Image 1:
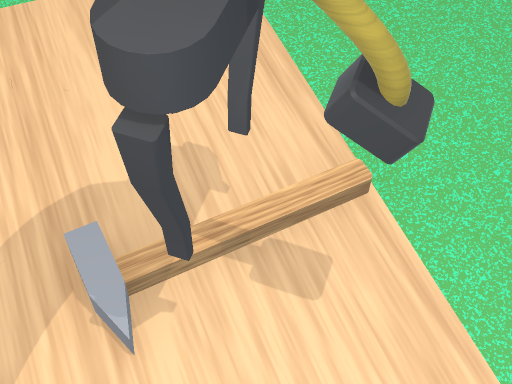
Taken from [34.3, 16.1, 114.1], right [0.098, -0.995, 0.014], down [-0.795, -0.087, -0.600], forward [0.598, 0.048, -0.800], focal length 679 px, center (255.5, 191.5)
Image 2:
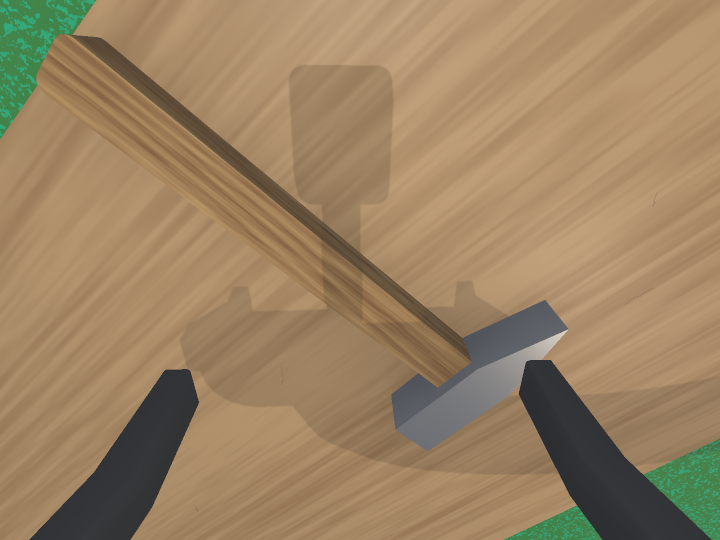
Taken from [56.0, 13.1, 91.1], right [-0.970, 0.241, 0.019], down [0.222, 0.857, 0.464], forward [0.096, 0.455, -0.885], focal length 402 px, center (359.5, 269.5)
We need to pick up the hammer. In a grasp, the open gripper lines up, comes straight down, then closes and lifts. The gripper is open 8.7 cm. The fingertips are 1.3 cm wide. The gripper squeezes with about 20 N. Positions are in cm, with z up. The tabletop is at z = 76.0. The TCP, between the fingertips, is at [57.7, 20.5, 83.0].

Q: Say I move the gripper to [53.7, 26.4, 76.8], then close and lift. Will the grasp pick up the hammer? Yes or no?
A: Yes

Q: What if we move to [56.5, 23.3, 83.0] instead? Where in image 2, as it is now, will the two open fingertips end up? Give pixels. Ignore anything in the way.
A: [274, 448] and [568, 440]

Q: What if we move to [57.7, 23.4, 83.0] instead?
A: [237, 458] and [527, 450]

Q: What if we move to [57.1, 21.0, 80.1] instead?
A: [248, 331] and [508, 325]

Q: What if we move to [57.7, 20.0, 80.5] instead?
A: [215, 317] and [490, 310]
